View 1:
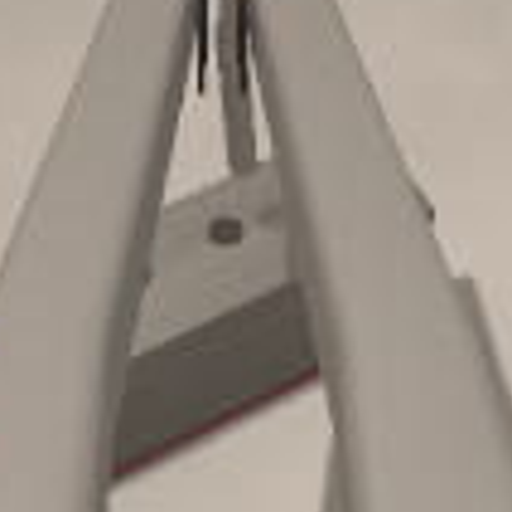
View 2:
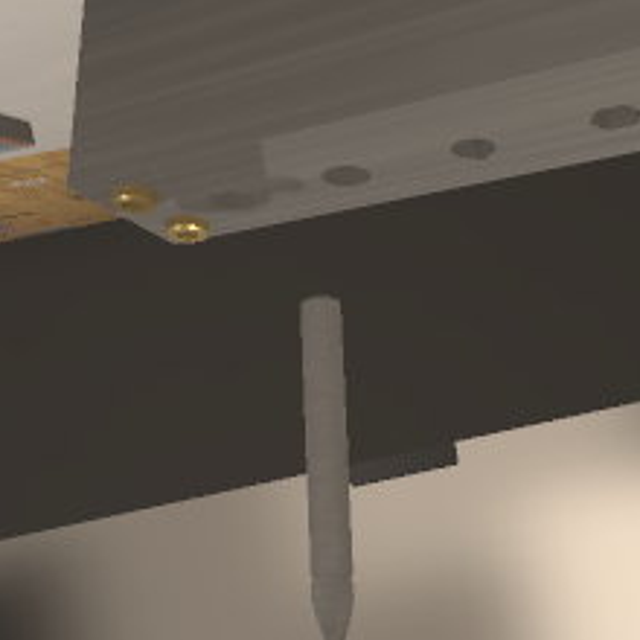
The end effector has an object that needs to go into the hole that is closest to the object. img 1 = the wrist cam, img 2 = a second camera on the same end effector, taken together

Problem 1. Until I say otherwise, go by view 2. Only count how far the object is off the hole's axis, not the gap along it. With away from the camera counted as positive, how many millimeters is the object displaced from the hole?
2 mm
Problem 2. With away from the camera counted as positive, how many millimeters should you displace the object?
-2 mm
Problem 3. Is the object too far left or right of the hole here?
left
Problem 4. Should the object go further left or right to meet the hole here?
right
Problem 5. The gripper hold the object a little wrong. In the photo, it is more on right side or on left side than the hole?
Left side
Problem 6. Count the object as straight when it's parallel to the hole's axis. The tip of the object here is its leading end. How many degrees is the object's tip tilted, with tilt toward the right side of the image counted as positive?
-3°
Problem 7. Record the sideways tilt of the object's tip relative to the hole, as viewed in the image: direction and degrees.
Left, 3°
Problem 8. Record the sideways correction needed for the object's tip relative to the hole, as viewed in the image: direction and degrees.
Right, 3°
